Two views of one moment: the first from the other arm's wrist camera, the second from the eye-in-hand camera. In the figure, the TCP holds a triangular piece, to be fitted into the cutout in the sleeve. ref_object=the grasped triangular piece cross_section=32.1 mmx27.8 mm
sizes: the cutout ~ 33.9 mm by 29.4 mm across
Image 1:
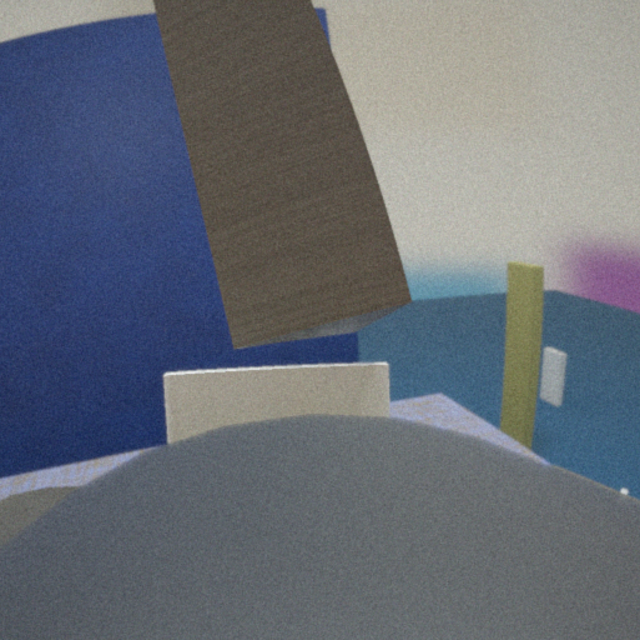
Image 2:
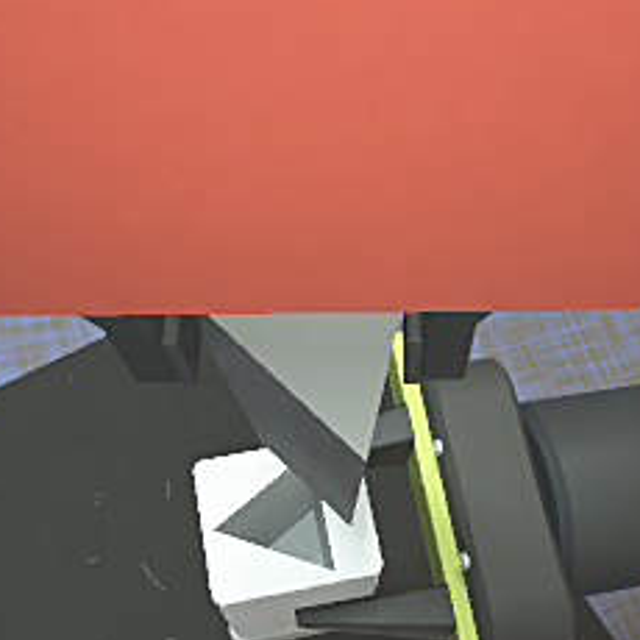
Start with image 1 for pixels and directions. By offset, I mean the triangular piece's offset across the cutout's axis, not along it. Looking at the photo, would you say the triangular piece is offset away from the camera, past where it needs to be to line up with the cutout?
No

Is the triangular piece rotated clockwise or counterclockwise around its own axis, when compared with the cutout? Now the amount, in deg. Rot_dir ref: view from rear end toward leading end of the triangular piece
Clockwise, 25°

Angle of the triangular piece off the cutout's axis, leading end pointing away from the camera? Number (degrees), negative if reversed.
-2

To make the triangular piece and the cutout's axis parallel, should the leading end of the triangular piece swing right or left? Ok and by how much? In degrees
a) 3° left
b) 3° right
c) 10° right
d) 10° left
d

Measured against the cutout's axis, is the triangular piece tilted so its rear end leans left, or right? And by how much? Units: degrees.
Left, 10°
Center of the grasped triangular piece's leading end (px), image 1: (333, 328)
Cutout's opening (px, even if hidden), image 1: (271, 368)
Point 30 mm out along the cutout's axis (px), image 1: (264, 228)
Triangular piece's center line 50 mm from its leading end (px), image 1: (269, 98)
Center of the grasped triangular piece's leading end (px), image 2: (330, 459)
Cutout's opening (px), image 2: (286, 515)
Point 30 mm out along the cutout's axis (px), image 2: (281, 482)
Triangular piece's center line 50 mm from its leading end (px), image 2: (328, 427)
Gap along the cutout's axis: 6.7 mm
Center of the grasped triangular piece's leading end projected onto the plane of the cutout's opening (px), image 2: (330, 467)
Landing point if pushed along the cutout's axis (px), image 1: (334, 364)
